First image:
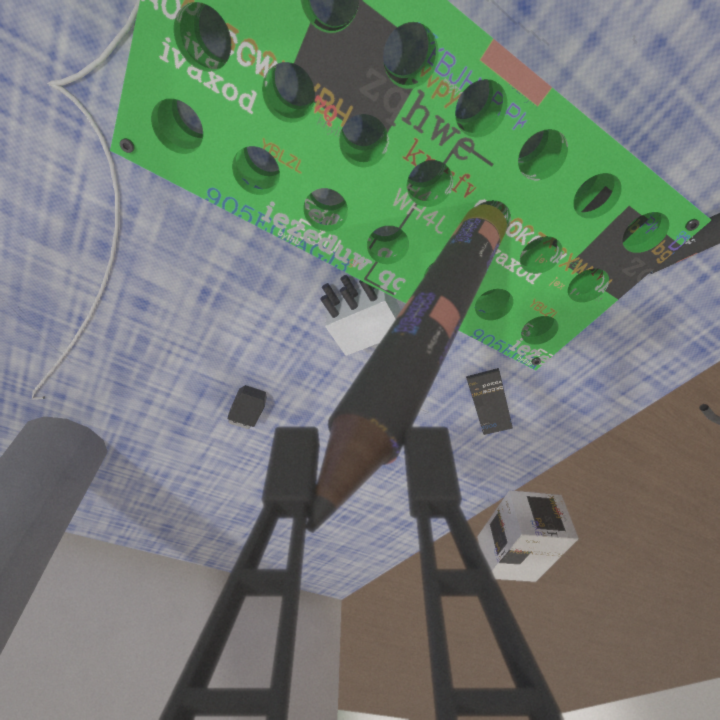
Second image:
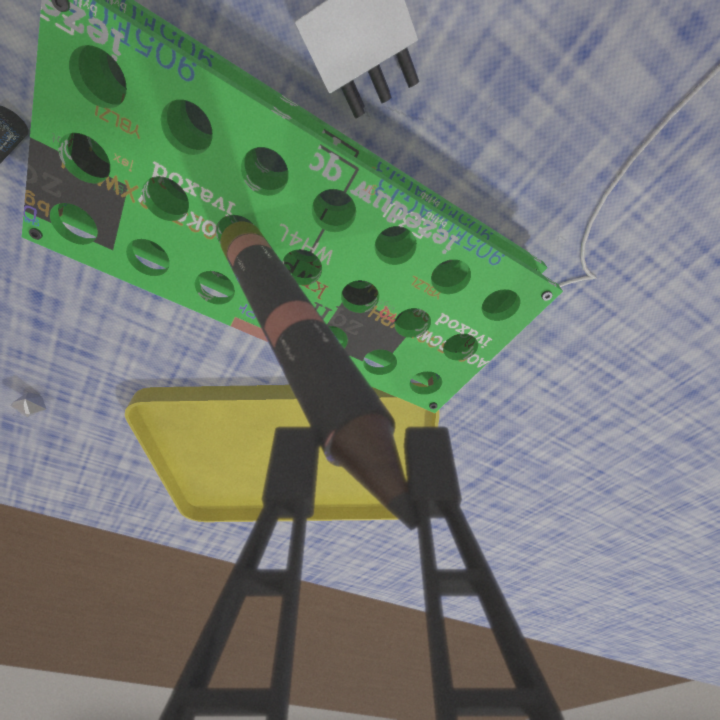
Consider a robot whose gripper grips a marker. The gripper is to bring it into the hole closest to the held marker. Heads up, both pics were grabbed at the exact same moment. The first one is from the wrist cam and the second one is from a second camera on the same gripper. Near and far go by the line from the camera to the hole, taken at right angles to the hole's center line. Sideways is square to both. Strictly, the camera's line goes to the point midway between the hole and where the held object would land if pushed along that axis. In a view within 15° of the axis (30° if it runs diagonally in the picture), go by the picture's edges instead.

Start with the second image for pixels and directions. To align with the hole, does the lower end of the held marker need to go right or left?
Left

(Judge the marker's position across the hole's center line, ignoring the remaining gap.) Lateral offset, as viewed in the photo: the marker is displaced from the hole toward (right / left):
Right

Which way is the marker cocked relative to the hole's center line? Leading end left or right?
Left

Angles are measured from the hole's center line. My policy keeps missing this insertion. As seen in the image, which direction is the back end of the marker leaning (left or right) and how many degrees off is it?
Right, 20.1 degrees

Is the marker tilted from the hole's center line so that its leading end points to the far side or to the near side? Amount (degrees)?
Far side, 15.6 deg
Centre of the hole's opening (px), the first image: (488, 221)
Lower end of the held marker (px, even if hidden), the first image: (484, 225)
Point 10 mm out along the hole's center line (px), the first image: (494, 232)
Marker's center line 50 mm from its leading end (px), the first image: (450, 285)
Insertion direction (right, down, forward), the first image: [0.00, -0.65, 0.76]
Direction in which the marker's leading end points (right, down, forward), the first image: [0.43, -0.61, 0.67]
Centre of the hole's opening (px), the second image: (237, 235)
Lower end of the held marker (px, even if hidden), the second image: (241, 241)
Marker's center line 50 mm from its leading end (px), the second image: (274, 296)
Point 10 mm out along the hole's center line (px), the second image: (232, 246)
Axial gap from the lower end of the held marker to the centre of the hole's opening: 0.0046 m
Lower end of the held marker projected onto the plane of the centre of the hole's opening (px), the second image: (244, 236)
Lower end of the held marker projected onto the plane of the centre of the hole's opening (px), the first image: (482, 220)

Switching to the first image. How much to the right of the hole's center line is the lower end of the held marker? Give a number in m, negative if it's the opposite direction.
-0.0019

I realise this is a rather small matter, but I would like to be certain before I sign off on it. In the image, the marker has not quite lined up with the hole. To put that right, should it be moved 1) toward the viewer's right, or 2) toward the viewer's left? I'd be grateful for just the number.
1
